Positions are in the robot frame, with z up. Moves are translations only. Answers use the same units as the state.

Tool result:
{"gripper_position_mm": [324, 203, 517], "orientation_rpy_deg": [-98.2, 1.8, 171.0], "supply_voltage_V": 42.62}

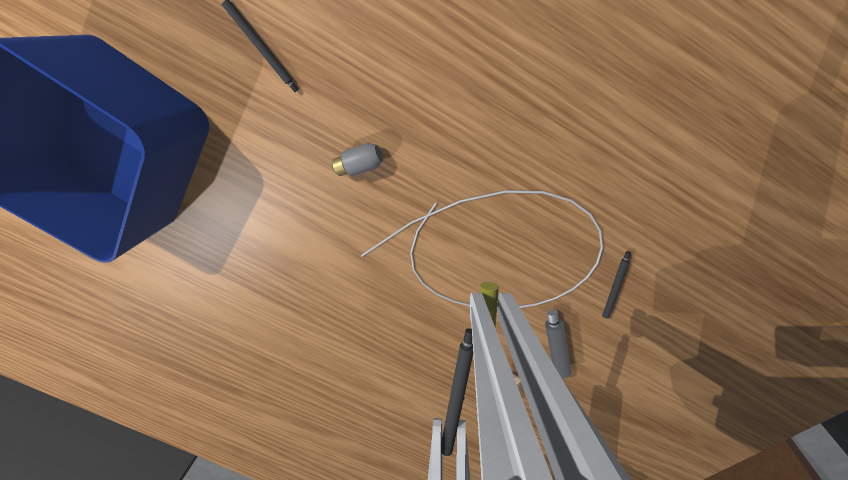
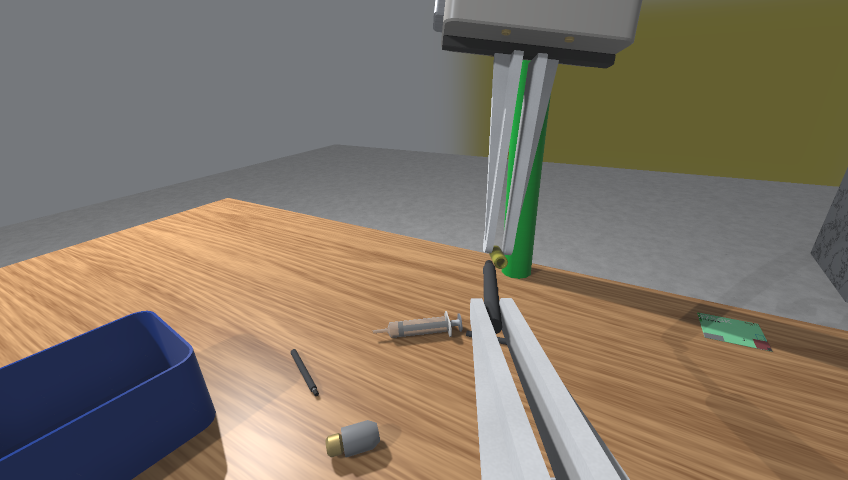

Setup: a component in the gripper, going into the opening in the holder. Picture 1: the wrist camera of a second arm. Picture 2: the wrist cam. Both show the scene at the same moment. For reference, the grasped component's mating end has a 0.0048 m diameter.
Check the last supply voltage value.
42.62 V
